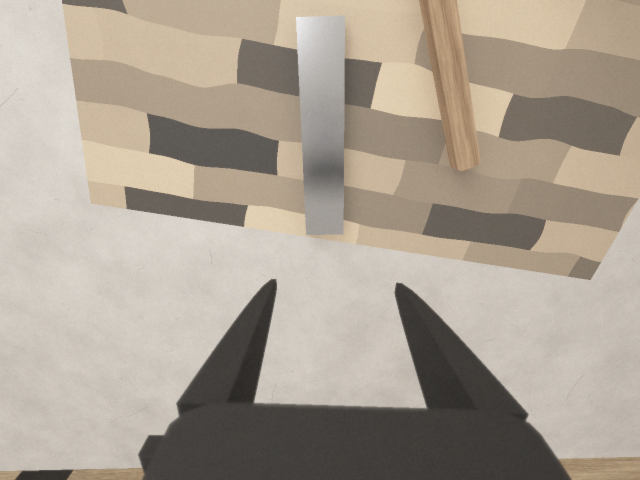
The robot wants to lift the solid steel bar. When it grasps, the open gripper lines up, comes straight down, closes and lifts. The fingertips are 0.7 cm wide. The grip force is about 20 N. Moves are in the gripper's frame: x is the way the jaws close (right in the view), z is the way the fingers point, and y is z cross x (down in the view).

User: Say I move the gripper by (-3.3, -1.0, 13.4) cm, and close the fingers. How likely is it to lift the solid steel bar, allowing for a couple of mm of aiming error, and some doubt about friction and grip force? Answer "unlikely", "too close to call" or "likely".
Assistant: unlikely

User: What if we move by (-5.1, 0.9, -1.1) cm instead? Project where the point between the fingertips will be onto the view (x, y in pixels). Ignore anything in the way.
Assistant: (240, 308)

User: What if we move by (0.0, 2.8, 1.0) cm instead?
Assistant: (333, 316)

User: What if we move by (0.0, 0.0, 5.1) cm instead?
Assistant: (333, 248)

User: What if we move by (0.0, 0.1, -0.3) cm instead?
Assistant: (336, 290)
